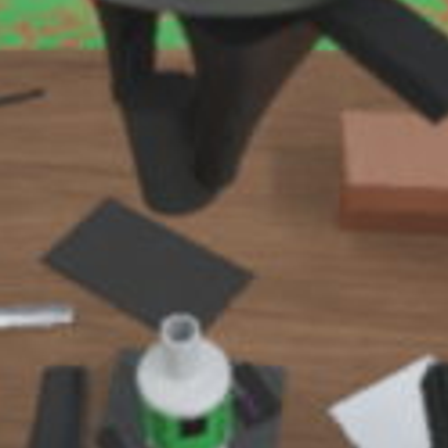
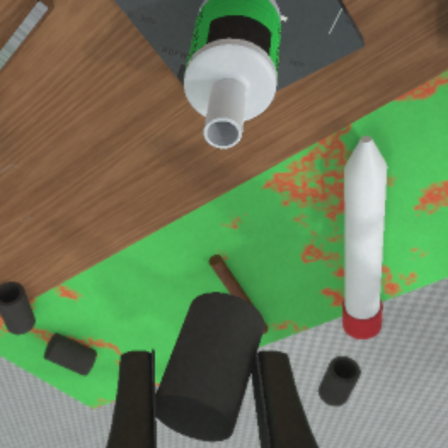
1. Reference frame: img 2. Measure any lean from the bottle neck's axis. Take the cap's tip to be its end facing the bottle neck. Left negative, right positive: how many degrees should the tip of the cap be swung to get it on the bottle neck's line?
-10°

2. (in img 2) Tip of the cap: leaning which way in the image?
Right

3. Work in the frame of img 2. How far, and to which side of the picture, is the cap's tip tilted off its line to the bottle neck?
10° to the right

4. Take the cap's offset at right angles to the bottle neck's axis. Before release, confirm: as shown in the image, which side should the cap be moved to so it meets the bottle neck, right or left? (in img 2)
Left

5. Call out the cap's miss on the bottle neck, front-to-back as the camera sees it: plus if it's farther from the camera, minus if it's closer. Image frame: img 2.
+2 mm

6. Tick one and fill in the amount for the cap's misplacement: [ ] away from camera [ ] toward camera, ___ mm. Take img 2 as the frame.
Away from camera, 2 mm

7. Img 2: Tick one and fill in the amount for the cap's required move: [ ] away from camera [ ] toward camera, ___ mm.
Toward camera, 2 mm
